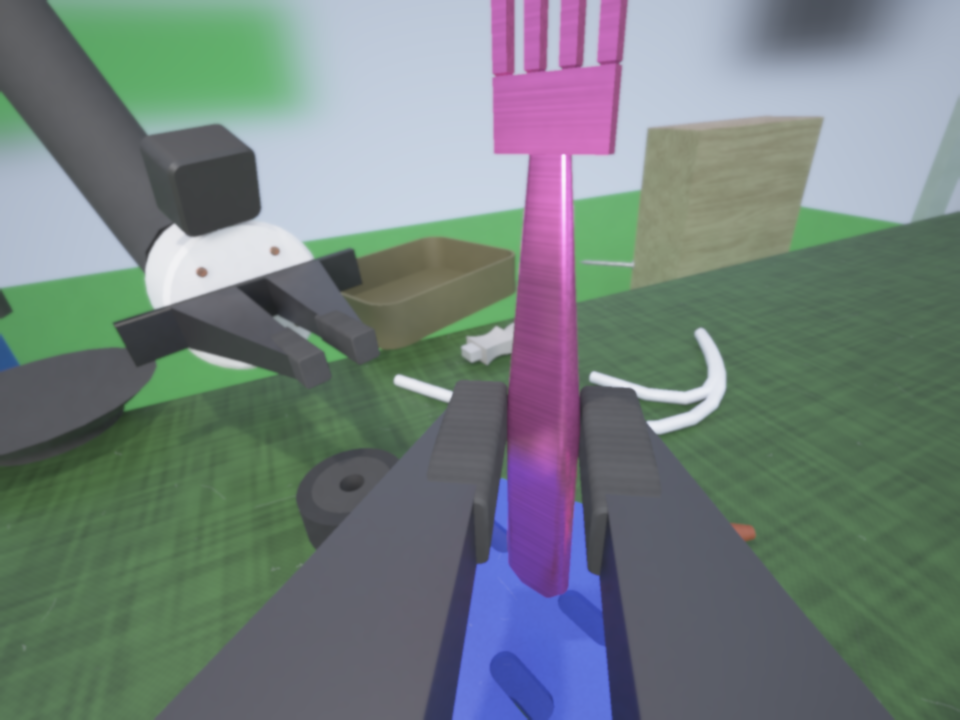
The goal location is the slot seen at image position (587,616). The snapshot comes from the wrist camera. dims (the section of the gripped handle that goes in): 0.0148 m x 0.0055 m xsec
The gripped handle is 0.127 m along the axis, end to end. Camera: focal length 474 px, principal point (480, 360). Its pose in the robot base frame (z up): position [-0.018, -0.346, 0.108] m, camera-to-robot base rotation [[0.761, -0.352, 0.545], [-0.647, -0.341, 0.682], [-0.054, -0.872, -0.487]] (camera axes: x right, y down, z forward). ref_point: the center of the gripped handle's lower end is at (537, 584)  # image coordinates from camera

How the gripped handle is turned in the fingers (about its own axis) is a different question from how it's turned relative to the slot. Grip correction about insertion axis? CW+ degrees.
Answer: -31.2°

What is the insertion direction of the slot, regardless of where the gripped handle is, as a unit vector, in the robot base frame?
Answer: [0.00, 0.00, -1.00]

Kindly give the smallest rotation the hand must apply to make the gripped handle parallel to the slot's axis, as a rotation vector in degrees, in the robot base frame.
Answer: [1, -3, 0]

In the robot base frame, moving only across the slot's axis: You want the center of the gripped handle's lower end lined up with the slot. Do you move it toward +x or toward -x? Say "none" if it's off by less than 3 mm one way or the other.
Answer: +x

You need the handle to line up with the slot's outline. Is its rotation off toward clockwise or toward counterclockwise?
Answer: It's off toward counterclockwise.

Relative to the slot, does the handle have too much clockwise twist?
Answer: No.

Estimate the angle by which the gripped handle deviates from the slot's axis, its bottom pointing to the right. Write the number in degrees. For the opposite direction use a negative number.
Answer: -0.6

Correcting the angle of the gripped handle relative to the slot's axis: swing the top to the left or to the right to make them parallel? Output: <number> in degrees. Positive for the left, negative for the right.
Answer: +0.6

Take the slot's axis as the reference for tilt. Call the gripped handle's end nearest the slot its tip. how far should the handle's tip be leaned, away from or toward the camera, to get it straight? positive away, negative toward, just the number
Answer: +2.9°

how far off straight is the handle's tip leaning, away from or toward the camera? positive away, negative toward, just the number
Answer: -2.9°

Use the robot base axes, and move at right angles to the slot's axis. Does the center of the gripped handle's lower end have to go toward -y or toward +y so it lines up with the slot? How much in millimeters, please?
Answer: 8.0 mm -y

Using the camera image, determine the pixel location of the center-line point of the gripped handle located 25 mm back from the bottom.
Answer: (539, 499)

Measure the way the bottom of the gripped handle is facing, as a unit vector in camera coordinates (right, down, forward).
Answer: [0.03, 0.89, 0.45]

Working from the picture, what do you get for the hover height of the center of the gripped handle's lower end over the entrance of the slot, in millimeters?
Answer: 11.7

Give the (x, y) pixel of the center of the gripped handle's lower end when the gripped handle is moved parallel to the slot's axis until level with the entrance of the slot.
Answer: (536, 616)
